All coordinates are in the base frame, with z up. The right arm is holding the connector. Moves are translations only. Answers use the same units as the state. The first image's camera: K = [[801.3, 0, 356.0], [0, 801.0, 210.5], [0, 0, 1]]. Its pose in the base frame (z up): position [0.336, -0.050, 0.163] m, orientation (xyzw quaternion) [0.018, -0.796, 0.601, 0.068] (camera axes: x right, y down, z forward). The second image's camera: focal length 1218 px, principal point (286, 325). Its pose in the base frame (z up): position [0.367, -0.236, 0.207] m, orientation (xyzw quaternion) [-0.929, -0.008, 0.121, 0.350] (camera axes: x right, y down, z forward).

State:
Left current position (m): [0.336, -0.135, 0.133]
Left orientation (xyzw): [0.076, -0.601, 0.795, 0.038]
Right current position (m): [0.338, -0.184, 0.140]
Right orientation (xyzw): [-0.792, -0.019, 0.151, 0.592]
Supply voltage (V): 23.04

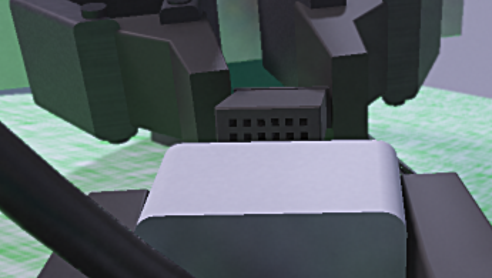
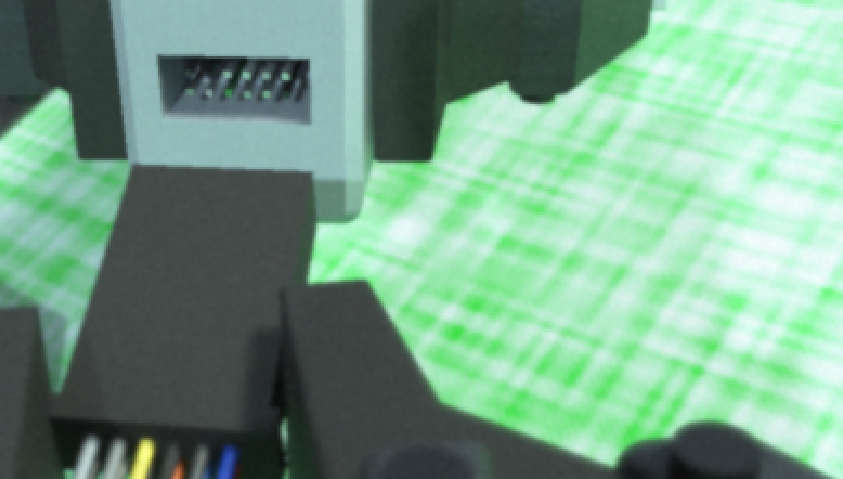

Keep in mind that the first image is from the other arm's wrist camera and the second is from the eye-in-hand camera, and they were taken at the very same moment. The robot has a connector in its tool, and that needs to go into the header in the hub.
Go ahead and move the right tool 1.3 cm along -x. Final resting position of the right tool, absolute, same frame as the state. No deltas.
[0.325, -0.184, 0.140]

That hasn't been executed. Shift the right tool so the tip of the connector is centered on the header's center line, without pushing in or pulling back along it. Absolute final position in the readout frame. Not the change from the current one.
[0.334, -0.184, 0.140]
